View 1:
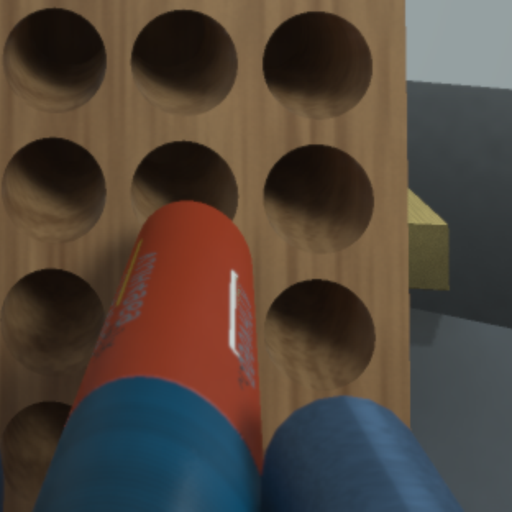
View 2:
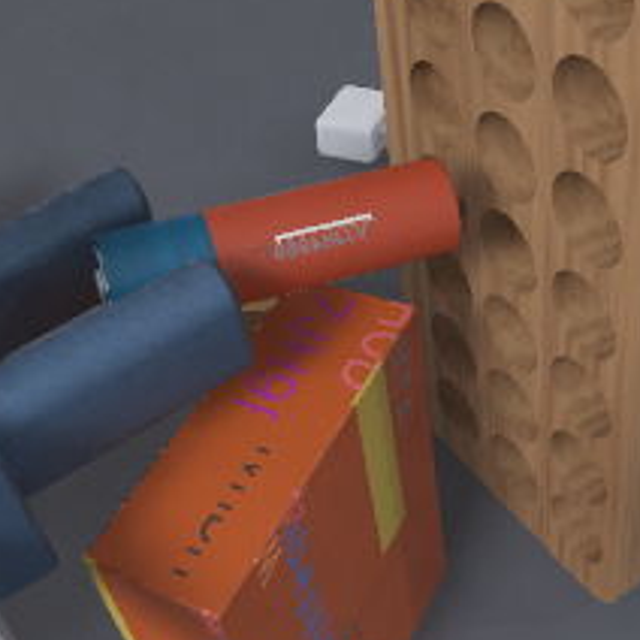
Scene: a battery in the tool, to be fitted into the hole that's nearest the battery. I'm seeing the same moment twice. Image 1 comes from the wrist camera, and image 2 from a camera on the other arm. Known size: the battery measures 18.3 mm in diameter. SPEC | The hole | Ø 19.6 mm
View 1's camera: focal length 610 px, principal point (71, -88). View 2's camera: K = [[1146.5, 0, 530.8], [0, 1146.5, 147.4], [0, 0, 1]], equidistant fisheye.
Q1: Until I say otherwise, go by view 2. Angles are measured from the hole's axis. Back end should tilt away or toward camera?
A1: toward

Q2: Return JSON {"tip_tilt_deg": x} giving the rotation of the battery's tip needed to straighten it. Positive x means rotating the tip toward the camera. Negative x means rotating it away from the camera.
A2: {"tip_tilt_deg": -6}

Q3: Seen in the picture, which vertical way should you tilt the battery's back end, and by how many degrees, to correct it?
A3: Down, 11°

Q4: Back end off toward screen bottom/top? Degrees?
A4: Toward screen top, 11°

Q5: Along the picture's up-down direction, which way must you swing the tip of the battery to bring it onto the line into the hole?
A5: Upward

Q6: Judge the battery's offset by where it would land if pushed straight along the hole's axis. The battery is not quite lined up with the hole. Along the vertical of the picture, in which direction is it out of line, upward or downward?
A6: Downward

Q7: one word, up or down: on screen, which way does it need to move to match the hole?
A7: up

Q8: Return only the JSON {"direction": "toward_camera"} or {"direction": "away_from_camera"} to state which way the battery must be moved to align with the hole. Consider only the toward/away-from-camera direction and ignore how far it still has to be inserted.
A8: {"direction": "toward_camera"}

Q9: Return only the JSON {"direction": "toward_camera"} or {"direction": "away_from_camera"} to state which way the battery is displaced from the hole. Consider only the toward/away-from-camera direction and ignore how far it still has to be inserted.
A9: {"direction": "away_from_camera"}

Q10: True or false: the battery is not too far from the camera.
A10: False
